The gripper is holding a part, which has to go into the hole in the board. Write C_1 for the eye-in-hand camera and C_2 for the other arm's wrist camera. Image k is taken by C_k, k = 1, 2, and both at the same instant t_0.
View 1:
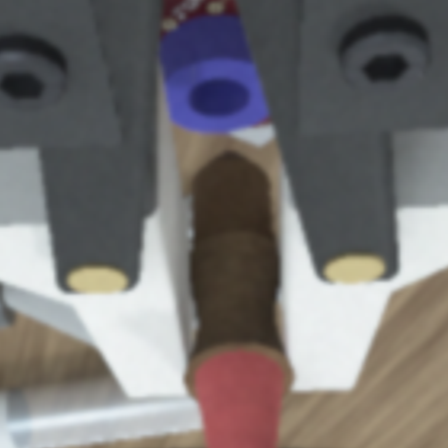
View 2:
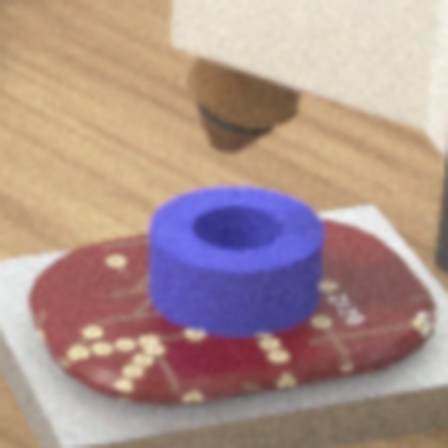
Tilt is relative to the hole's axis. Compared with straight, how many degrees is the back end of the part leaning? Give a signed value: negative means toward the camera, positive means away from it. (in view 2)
-8°

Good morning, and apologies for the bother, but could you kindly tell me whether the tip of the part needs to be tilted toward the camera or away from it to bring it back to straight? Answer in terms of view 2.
Toward

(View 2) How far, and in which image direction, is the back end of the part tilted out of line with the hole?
15° to the right

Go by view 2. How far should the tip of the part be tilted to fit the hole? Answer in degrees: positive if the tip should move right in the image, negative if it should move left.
+15°

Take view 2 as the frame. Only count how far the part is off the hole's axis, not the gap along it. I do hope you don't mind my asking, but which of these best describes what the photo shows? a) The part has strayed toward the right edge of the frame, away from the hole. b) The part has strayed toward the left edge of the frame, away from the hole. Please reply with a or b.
b

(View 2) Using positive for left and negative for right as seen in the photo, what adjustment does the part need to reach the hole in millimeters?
-1.2 mm
